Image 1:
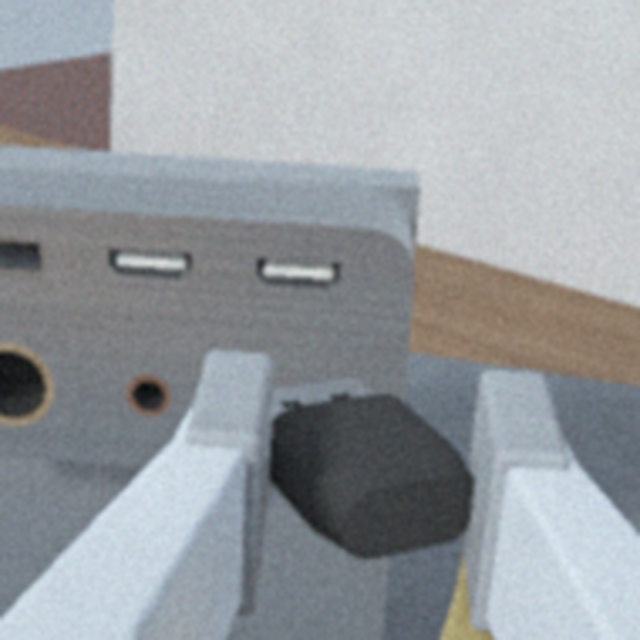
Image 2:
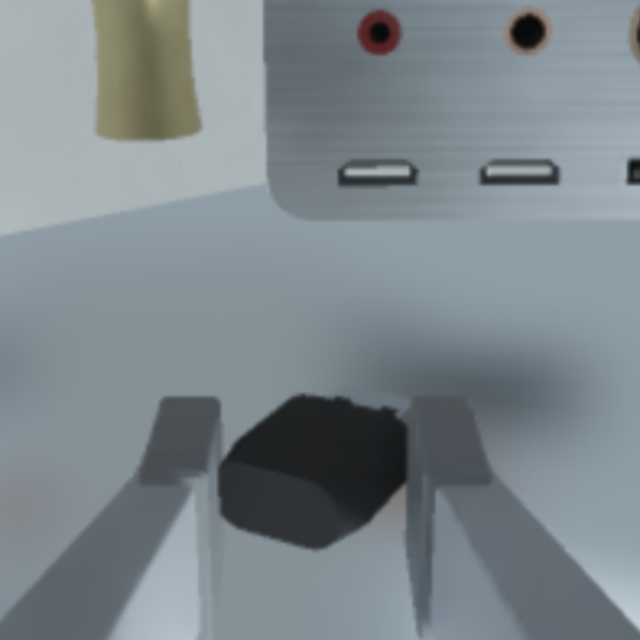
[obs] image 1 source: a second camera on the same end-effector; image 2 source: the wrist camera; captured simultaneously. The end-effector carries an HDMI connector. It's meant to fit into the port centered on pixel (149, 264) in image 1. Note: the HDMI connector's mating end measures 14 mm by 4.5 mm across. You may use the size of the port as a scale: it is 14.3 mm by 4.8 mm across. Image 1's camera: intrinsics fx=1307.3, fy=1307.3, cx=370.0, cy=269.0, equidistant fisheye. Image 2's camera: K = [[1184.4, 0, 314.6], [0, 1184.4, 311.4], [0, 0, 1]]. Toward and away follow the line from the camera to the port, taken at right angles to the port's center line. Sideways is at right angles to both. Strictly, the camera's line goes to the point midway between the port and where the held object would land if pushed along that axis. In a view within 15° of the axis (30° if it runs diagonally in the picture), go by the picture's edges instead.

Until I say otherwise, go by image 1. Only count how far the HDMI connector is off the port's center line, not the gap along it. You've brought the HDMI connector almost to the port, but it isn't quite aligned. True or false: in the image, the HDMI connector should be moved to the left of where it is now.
True

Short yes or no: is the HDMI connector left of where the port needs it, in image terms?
No

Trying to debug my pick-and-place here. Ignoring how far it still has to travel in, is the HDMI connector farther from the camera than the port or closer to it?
Closer

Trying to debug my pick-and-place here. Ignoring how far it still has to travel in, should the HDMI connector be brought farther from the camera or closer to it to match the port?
Farther

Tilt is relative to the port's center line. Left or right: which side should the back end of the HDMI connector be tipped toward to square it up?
Left
